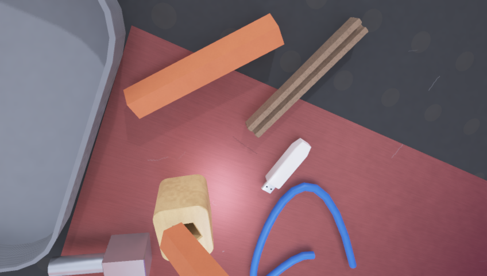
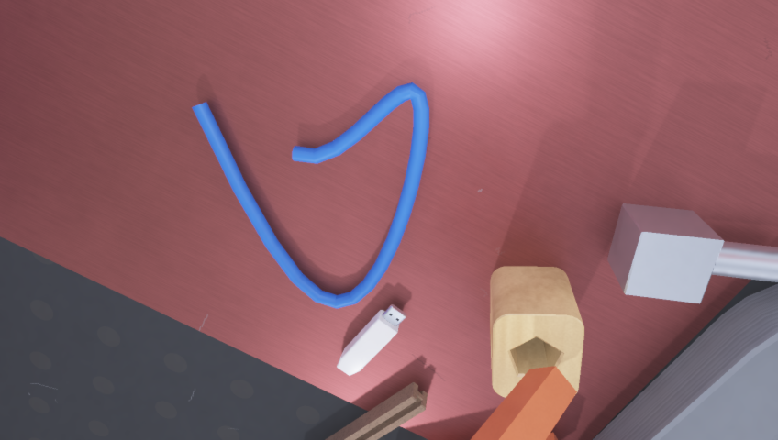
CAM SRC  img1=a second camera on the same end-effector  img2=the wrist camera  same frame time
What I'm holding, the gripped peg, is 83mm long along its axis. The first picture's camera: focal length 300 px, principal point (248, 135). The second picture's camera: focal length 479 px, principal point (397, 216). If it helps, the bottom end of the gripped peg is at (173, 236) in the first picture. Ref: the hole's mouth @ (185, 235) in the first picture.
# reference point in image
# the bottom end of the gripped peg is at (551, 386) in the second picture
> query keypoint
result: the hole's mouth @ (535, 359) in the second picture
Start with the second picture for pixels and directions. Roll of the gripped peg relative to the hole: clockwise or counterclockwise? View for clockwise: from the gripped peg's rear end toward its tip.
clockwise
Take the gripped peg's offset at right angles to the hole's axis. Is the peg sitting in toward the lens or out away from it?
out
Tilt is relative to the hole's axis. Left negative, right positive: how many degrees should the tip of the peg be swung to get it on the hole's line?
-29.2°
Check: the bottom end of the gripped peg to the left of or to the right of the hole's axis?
right
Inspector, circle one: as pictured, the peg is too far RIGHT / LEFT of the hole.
Right
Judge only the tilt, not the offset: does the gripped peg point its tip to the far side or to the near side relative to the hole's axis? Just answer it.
far side
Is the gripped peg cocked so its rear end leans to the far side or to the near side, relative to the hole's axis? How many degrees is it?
near side, 10.2 deg
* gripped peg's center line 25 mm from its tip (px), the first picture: (198, 267)
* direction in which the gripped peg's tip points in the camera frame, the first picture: [-0.64, -0.35, 0.69]
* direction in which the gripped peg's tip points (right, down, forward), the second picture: [0.63, -0.29, 0.72]
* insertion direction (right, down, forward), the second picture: [0.15, -0.40, 0.90]
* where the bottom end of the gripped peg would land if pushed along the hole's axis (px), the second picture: (549, 373)
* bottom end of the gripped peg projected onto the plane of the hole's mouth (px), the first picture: (174, 228)
